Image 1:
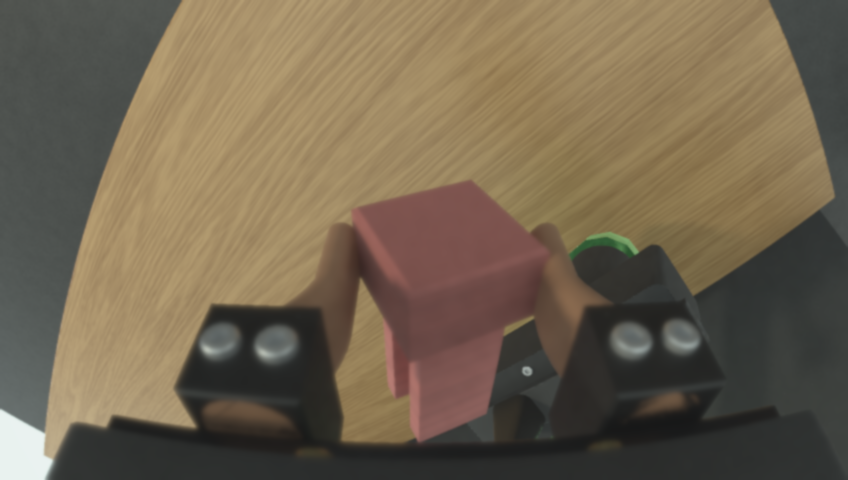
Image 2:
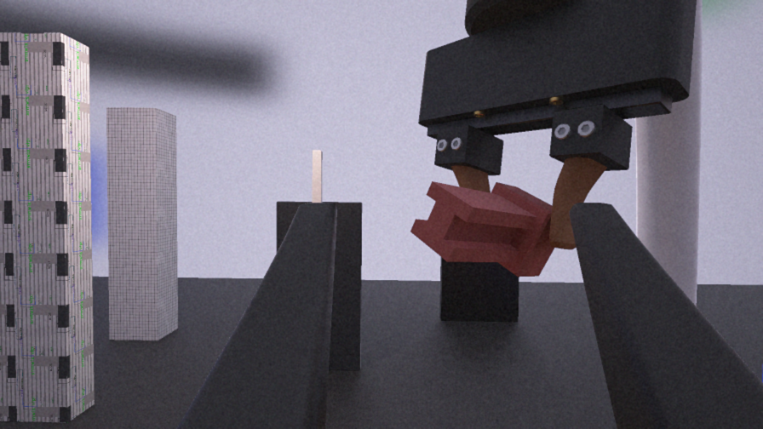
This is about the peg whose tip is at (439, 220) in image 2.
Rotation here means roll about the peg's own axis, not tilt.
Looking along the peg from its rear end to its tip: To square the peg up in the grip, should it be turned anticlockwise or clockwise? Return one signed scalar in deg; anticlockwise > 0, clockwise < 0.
-26
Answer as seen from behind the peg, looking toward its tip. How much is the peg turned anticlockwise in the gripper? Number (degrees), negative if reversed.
26
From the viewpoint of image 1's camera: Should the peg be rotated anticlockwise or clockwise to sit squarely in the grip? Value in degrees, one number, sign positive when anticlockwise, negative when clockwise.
-26
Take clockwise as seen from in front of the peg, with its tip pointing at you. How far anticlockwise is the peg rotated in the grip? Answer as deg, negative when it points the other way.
-26
